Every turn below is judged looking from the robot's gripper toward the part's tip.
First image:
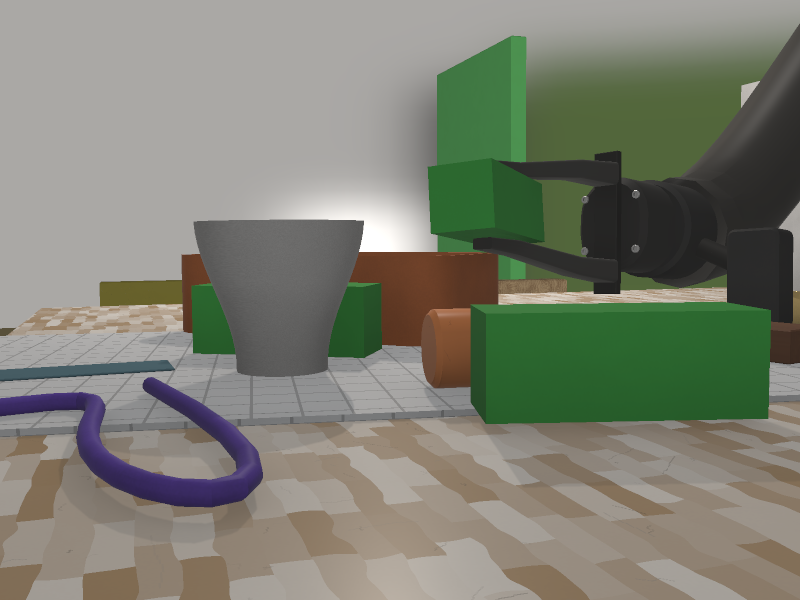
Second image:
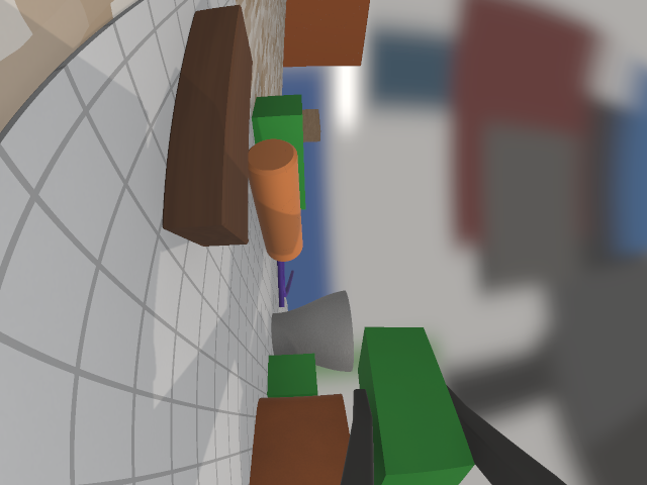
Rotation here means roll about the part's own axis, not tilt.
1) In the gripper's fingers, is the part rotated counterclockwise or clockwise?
clockwise

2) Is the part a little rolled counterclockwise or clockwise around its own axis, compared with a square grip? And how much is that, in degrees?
clockwise, 4°
